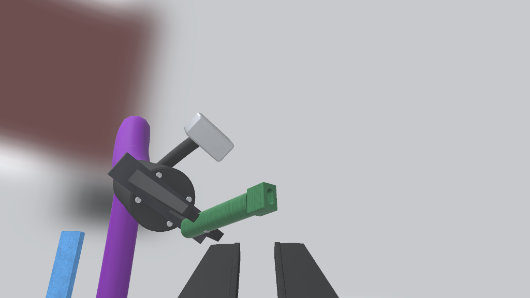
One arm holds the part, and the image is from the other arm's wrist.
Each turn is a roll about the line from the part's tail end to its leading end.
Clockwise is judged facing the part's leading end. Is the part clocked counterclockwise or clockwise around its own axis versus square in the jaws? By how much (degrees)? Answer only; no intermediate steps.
27° counterclockwise
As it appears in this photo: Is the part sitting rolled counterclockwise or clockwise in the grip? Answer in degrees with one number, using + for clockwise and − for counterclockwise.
-27
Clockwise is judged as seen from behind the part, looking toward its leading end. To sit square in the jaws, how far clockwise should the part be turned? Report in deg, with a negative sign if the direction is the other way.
-27
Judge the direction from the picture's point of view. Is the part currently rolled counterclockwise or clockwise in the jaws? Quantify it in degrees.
27° counterclockwise
